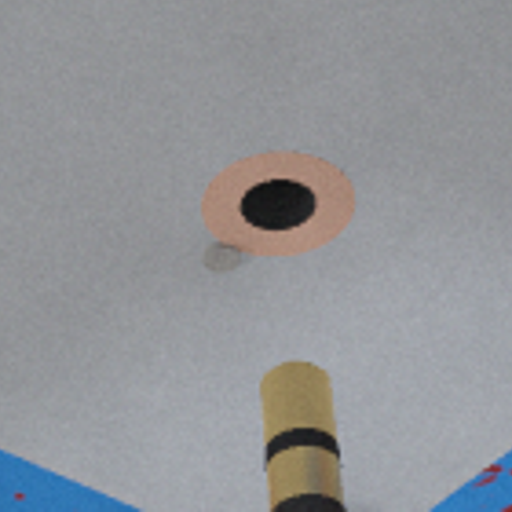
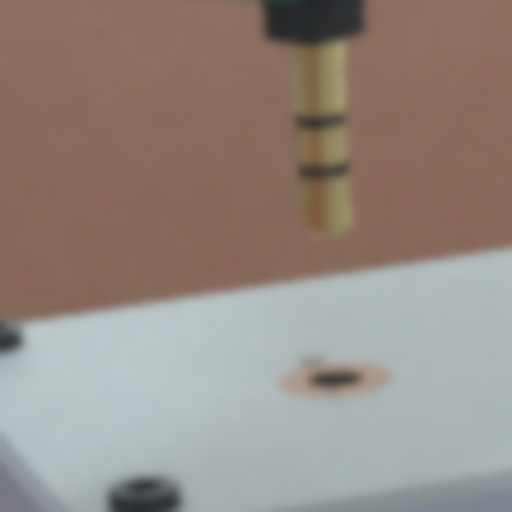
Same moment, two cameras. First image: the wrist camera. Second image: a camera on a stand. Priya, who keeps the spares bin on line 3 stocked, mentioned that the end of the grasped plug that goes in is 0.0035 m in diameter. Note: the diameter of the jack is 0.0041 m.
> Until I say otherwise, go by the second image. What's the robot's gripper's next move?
It's lined up and straight, so guide it straight in.
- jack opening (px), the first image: (278, 204)
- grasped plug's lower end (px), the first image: (294, 375)
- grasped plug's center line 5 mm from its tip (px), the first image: (303, 465)
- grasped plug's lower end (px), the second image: (327, 232)
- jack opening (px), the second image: (335, 379)
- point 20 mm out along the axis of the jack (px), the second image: (318, 102)
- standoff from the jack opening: 11 mm
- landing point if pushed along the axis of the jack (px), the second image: (335, 379)
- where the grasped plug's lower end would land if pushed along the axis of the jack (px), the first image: (278, 204)
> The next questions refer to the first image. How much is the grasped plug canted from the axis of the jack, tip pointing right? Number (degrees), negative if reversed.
0
